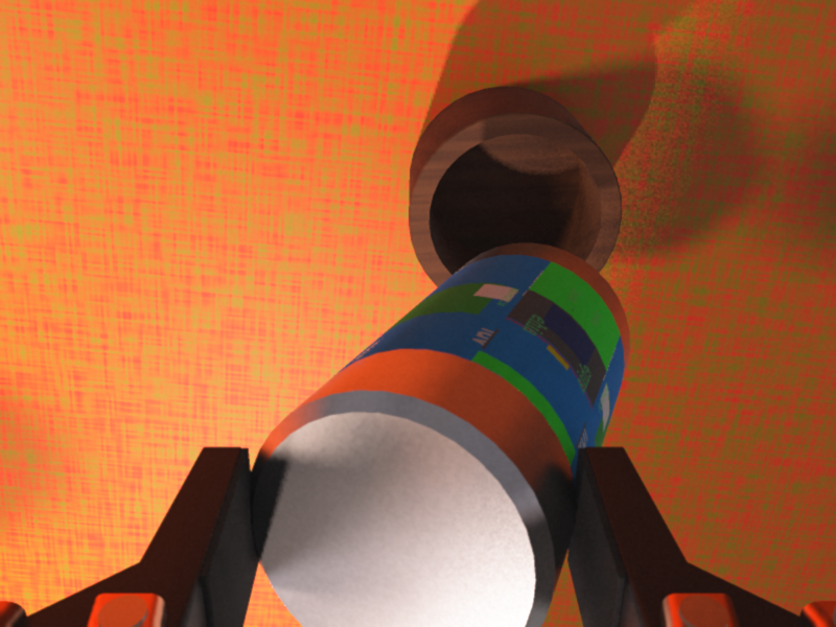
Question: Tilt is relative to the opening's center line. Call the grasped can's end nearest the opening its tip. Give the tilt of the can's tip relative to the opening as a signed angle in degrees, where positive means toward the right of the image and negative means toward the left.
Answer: +16.7°
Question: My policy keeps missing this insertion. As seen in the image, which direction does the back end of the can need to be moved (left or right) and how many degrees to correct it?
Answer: Right, 16.7 degrees
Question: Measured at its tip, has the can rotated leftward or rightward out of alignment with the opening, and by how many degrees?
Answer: Rightward, 16.7°
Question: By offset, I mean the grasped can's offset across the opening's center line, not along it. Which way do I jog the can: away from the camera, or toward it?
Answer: toward
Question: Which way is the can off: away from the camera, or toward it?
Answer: away
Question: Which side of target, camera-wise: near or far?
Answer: Far.
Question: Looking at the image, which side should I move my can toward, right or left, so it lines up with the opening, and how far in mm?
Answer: Right, 4.4 mm
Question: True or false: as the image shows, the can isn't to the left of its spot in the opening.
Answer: False
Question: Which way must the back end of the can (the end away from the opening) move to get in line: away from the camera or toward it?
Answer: Away from the camera
